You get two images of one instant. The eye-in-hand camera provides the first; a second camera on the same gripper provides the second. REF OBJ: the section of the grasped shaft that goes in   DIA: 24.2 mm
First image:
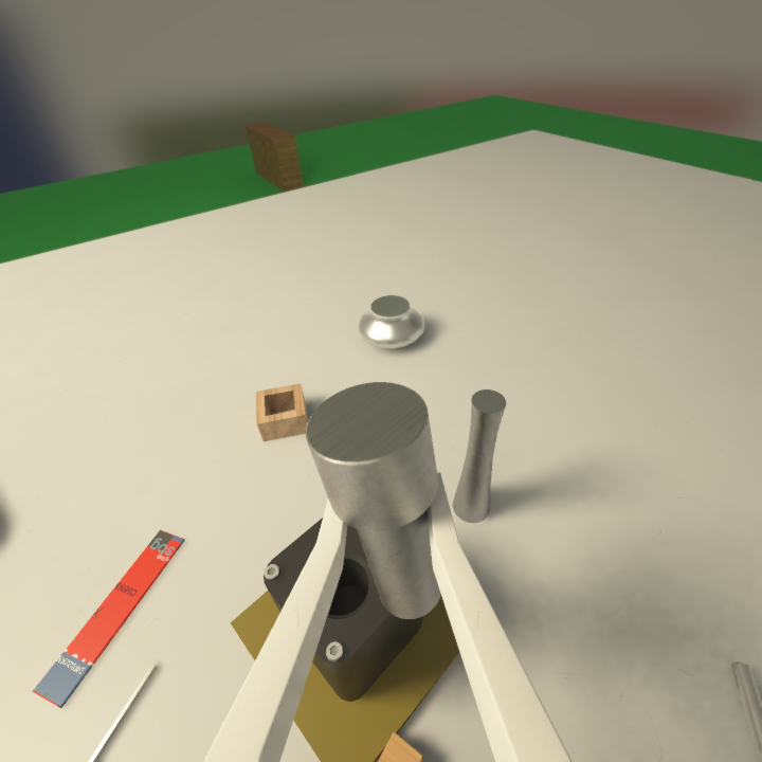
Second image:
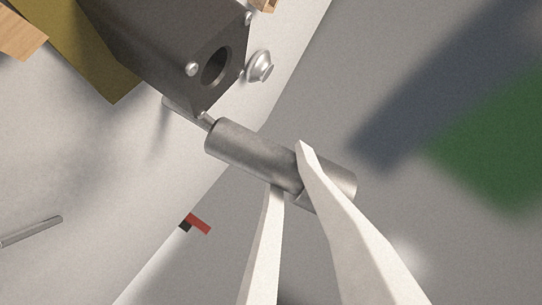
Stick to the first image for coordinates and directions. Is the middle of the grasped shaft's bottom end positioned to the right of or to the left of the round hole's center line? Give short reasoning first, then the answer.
Tip at (410, 589), round hole at (340, 583)
Gap along the axis ≈ 18.6 mm
Pushed straight in, it lands at (410, 608)
Its miss has a component of 66.1 px to the right
Scale that way ≈ 2.38 px/mm
Offset = 66.1 / 2.38 = 27.8 mm
Final answer: right

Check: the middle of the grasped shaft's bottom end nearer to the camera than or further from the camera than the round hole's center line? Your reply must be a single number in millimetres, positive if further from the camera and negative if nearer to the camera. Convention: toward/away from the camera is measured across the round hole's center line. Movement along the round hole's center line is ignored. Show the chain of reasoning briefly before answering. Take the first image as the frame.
The first image: tip at (410, 589), round hole at (340, 583)
The second image: tip at (212, 133), round hole at (217, 69)
Let g be the gap along the axis, d the offset away from the first image's camera, and s the offset to the right in the first image
s ≈ 27.8 mm
In the first image it looks -10.6 mm out along the axis: 0.4 g + 0.9 d - 0.15 s = -10.6
In the second image it looks 16.2 mm out along the axis: 0.92 g + 0.36 d + 0.17 s = 16.2
Solving: g = 18.5 mm, d = -15.4 mm
Final answer: -15.4

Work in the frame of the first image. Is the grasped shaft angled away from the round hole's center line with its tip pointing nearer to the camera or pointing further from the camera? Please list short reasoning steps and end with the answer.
If it were straight, the grasped shaft would be seen about 22° from end-on
It's seen about 30° from end-on
Its tail end leans 30 - 22 = 8° further from the camera, so its tip points nearer to the camera
Final answer: nearer

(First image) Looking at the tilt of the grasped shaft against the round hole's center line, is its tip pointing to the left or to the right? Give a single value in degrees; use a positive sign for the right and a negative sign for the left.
6
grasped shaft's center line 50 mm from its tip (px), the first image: (388, 505)
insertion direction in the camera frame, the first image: [0.05, 0.74, 0.67]
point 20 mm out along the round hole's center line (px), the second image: (245, 90)
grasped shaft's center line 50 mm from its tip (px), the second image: (287, 170)
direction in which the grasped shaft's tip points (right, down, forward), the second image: [-0.90, -0.44, -0.07]
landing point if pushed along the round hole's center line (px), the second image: (186, 114)

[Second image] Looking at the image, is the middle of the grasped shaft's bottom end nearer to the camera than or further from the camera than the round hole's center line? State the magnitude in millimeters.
further, 1.9 mm

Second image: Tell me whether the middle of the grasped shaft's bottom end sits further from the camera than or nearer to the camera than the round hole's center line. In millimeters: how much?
further, 1.9 mm

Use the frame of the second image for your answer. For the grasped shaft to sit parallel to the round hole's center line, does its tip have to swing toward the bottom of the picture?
no

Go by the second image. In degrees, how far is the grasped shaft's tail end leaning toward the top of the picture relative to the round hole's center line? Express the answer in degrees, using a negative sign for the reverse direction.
10
